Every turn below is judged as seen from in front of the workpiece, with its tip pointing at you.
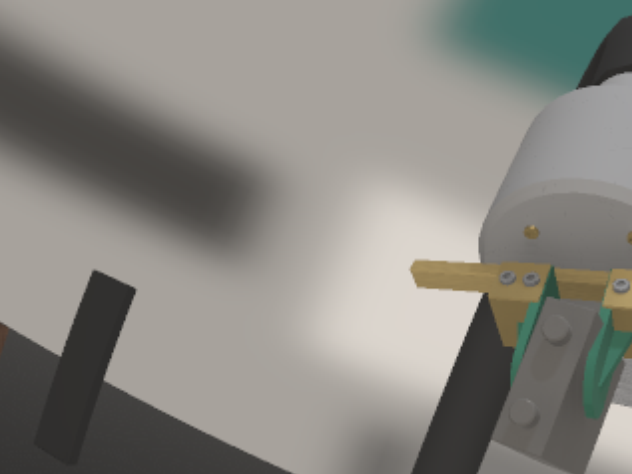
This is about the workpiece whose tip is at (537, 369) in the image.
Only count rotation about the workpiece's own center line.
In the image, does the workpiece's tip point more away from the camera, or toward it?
toward
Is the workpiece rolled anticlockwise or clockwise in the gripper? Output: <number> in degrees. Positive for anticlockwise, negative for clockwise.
-12
